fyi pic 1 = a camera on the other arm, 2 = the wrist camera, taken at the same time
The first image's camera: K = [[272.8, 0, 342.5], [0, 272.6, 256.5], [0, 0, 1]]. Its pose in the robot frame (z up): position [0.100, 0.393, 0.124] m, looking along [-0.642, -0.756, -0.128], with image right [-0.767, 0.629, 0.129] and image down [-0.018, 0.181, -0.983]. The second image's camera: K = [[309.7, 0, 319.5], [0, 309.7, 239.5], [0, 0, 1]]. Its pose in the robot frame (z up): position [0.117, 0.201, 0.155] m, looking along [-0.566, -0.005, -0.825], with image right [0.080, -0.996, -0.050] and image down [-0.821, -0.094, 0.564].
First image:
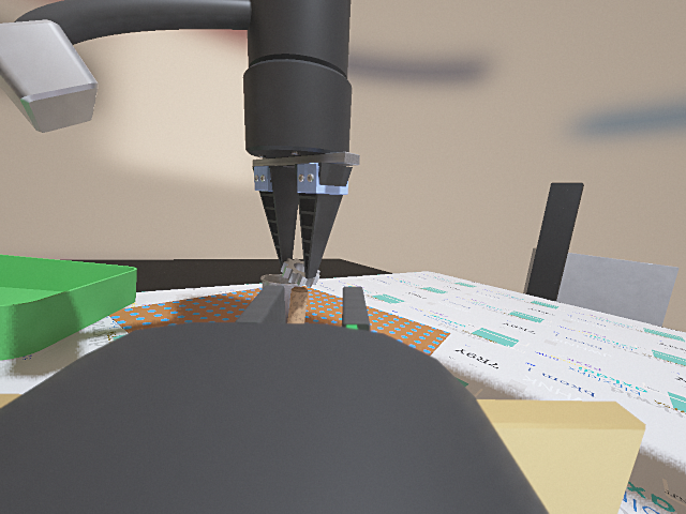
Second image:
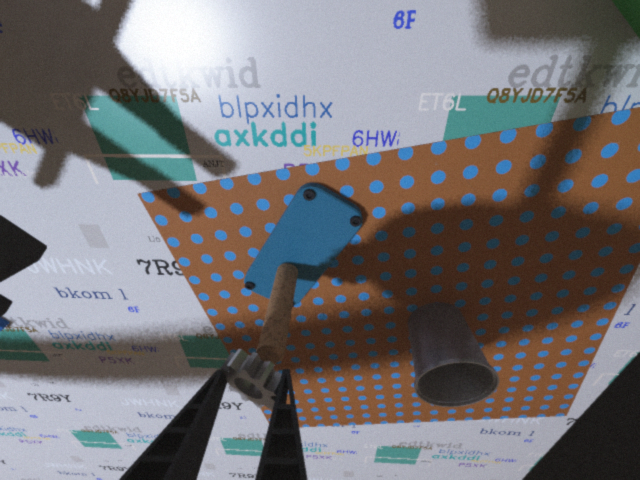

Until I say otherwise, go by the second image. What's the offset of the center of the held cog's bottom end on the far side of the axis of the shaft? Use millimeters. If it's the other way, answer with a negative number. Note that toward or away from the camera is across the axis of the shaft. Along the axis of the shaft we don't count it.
-3.3
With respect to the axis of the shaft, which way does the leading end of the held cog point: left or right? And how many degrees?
Right, 19°
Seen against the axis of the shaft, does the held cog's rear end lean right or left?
Left
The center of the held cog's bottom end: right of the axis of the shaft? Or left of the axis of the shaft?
Left
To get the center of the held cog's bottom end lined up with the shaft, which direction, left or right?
Right
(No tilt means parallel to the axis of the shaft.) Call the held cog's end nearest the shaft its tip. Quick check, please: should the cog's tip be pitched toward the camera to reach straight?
No
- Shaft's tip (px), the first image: [300, 288]
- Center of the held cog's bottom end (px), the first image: [298, 276]
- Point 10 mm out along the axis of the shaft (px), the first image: [301, 275]
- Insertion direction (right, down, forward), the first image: [-0.13, 0.98, 0.13]
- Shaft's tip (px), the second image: [269, 357]
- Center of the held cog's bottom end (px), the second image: [258, 371]
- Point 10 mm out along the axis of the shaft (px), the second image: [265, 377]
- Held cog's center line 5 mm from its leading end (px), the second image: [252, 381]
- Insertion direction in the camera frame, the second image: [0.05, -0.56, 0.82]
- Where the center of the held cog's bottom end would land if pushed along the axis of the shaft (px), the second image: [263, 352]
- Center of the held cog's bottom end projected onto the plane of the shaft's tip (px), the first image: [297, 289]
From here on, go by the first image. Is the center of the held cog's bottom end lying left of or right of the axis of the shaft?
Left
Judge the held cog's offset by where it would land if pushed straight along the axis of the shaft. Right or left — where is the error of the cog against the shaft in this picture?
Left
